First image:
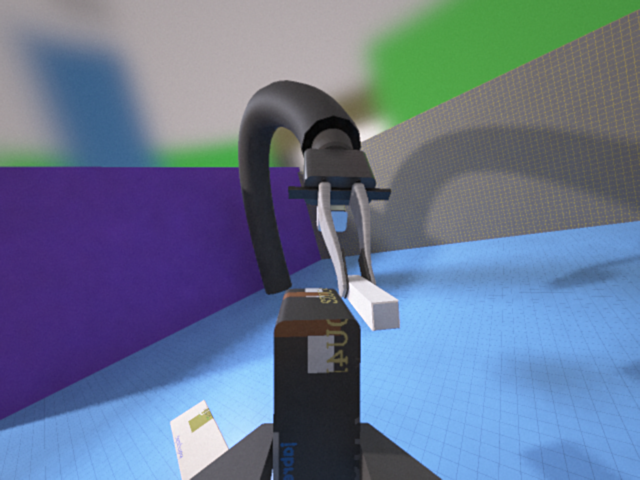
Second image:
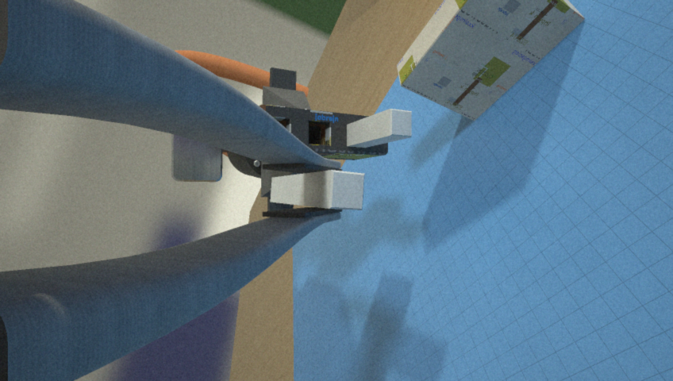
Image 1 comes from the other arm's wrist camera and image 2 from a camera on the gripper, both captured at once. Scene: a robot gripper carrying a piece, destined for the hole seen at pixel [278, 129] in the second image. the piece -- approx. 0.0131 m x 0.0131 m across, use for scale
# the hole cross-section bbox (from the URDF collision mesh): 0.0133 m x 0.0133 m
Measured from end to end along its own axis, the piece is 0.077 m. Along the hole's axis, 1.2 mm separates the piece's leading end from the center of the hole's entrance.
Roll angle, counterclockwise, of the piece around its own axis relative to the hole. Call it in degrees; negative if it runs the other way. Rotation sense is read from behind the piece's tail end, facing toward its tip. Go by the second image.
-4
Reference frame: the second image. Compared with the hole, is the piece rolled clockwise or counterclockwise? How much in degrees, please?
Clockwise, 4°
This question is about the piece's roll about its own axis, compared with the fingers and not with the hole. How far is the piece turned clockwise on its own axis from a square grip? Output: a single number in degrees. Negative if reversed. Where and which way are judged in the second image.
4
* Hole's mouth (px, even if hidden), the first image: (313, 314)
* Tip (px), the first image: (386, 316)
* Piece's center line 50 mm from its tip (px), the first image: (359, 291)
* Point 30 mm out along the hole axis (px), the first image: (310, 297)
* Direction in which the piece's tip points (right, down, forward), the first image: [0.08, 0.01, -1.00]
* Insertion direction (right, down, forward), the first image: [0.08, 0.01, -1.00]
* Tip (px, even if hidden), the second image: (282, 190)
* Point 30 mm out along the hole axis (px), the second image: (296, 119)
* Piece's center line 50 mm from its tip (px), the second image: (317, 190)
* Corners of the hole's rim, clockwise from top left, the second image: (266, 116), (290, 118), (290, 142), (266, 141)
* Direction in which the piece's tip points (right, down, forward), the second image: [-0.44, 0.00, 0.90]
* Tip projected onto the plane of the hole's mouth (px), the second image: (281, 190)
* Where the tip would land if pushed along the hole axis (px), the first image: (387, 316)
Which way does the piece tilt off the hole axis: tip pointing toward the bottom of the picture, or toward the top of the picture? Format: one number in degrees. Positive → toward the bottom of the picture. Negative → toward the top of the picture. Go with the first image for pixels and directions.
0
